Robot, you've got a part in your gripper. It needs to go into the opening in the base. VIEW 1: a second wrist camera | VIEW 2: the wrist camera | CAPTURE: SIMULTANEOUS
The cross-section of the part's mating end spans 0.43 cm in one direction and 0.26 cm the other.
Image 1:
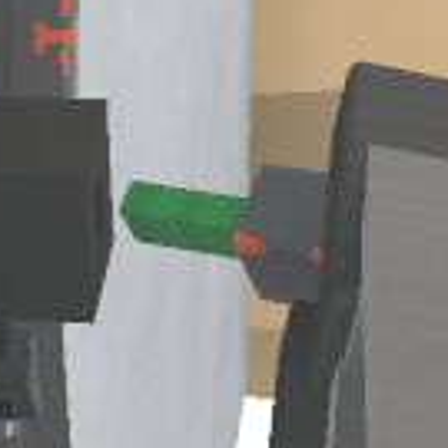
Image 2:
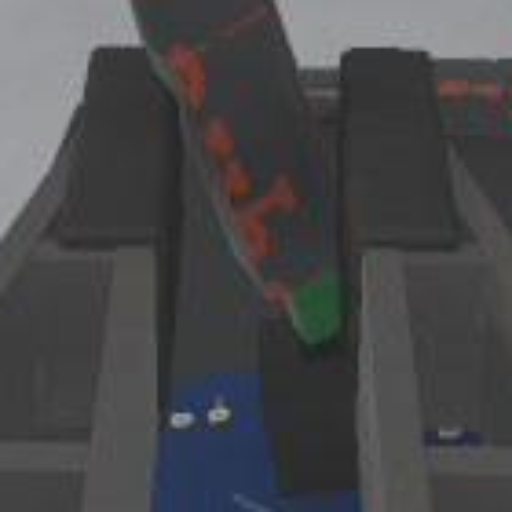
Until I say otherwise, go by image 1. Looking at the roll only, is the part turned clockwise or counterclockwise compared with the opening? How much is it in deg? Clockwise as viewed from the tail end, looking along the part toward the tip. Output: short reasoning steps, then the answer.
Across its tip, its midline runs from (126, 226) to (139, 196)
Matched to the opening, that would run from (124, 220) to (141, 201)
So it's rolled about 26° counterclockwise
Final answer: counterclockwise, 26°

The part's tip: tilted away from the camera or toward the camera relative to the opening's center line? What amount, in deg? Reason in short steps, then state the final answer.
If it were straight, the part would be seen about 83° from end-on
It's seen about 64° from end-on
Its tail end leans 83 - 64 = 19° toward the camera, so its tip points away from the camera
Final answer: away, 19°

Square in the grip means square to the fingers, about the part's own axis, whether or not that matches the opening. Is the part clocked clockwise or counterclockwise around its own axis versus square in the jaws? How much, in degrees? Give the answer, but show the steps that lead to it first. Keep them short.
Across its tip, its midline runs from (126, 226) to (139, 196)
Square in the fingers, that would run from (124, 219) to (141, 203)
So it's rolled about 30° counterclockwise
Final answer: counterclockwise, 30°

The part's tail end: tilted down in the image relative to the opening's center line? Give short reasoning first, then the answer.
Tip at (133, 211)
10 mm back along its center line: (260, 232)
If it were straight, that would be at (272, 216)
The difference has a component of 15.9 px down in the image
At about 14.16 px/mm, that's 15.9 / 14.16 = 1.1 mm
Its tail end leans asin(1.1 / 10) = 6° that way, so its tip points up in the image
Final answer: yes
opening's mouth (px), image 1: (100, 210)
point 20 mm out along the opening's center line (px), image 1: (378, 221)
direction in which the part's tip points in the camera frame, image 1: [-0.95, -0.16, 0.28]
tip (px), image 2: (324, 323)
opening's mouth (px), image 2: (330, 345)
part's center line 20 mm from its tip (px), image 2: (265, 171)
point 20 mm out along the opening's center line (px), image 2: (291, 138)
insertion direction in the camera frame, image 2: [0.17, 0.87, 0.47]
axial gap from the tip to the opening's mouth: 2.4 mm
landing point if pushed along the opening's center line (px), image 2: (328, 346)
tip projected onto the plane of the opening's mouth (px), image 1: (99, 209)

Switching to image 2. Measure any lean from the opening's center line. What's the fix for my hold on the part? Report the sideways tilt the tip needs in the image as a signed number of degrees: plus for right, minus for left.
-6°

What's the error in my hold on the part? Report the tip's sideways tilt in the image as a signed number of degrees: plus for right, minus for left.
6°
